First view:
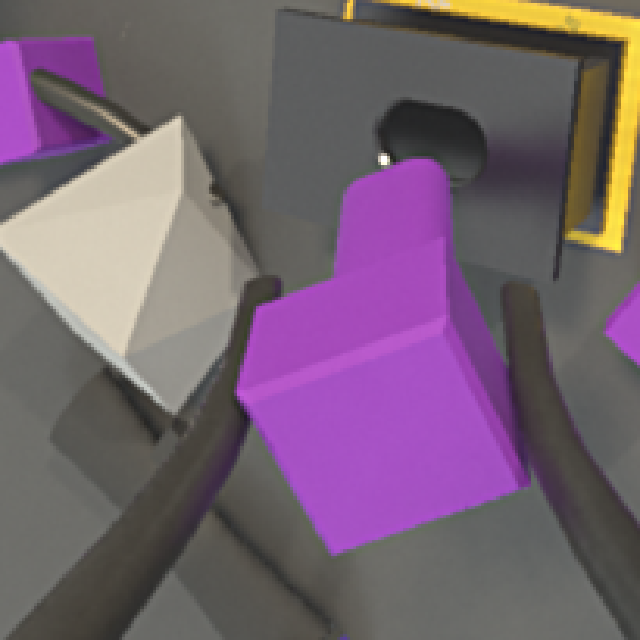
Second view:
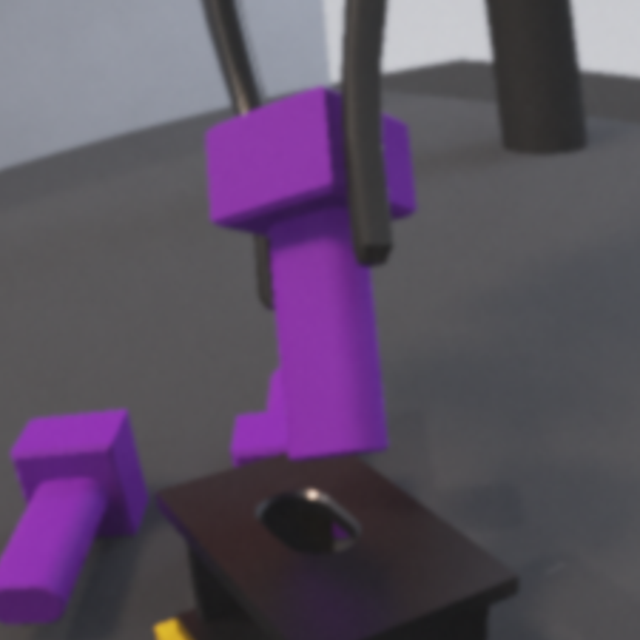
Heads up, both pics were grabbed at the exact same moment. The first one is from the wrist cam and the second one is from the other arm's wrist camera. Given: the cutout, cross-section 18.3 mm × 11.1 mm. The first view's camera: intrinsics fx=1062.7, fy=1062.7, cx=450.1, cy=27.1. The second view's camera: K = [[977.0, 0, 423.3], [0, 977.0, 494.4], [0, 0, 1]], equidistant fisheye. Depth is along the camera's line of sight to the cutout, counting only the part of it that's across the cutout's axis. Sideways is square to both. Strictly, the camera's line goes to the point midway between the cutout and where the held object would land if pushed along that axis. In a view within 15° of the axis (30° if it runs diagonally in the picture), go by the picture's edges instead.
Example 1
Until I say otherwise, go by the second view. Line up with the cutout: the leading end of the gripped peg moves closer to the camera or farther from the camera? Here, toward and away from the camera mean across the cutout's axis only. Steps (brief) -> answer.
The second view: tip at (338, 456), cutout at (307, 520)
The first view: tip at (396, 193), cutout at (428, 142)
Let g be the gap along the axis, d the offset away from the second view's camera, and s the offset to the right in the second view
s ≈ 5.1 mm
In the second view it looks 9.3 mm out along the axis: 0.86 g + 0.51 d - 0.01 s = 9.3
In the first view it looks 4.6 mm across the axis (down is positive): 0.88 d + 0.47 s = 4.6
Solving: g = 9.4 mm, d = 2.5 mm
Answer: Closer

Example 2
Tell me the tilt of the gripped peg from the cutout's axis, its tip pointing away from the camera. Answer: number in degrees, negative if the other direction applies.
-29

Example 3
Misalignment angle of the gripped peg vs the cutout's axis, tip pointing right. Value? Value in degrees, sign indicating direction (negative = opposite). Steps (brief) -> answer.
Tip at (338, 456)
50 mm back along its center line: (308, 136)
If it were straight, that would be at (329, 115)
The difference has a component of 19.7 px left
At about 7.02 px/mm, that's 19.7 / 7.02 = 2.8 mm
Its tail end leans asin(2.8 / 50) = 3° that way, so its tip points right
Answer: 3

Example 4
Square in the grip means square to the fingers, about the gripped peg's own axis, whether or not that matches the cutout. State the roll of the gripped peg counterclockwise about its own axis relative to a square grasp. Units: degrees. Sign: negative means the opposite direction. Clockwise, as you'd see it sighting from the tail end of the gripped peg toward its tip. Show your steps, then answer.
Across its tip, its midline runs from (299, 460) to (380, 451)
Square in the fingers, that would run from (315, 459) to (363, 452)
So it's rolled about 25° counterclockwise
Answer: 25

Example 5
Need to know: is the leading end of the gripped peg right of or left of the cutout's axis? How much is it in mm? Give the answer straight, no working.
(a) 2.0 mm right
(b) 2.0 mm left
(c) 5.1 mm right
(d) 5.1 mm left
c

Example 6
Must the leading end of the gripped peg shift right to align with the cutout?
No

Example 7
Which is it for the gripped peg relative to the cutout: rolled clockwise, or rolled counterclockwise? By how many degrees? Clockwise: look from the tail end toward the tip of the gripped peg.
26 deg counterclockwise
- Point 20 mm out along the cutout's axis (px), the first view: (365, 172)
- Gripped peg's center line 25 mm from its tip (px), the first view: (392, 290)
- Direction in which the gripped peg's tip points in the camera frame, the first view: [-0.03, -0.34, 0.94]
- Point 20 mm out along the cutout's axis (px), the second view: (300, 399)
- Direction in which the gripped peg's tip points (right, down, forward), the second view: [0.10, 0.99, 0.02]
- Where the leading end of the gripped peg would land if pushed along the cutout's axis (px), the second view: (340, 510)
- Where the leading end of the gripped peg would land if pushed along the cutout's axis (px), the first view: (424, 178)
